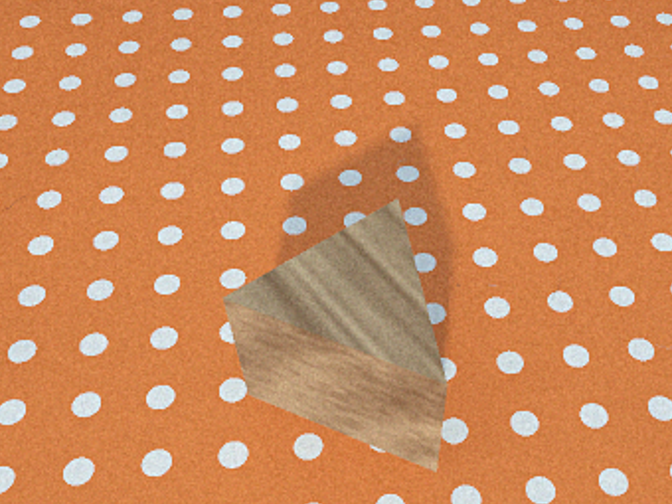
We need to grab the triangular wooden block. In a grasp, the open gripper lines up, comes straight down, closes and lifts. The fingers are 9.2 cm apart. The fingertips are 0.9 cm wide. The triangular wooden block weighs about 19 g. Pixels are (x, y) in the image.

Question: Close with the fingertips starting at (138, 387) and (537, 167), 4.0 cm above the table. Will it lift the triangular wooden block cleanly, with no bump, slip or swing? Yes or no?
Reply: No
